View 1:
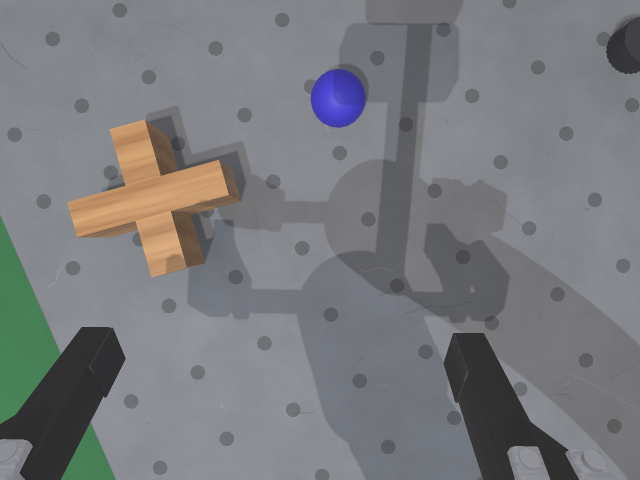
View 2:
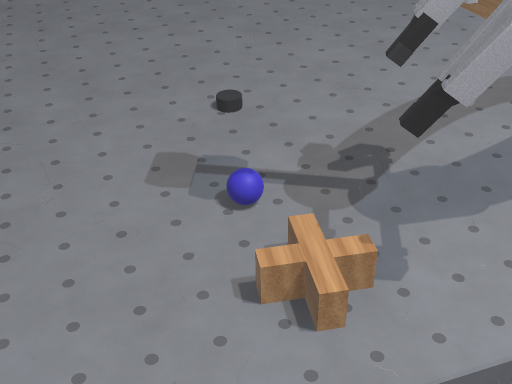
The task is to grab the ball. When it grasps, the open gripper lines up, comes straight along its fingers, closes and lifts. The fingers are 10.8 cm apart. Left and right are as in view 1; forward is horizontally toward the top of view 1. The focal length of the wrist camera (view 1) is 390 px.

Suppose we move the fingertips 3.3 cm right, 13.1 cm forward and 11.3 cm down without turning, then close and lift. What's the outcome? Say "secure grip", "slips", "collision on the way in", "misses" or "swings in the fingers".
secure grip

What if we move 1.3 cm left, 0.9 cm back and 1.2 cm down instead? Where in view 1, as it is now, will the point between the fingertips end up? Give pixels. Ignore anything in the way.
[252, 363]

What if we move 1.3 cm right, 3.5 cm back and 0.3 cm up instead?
[323, 456]
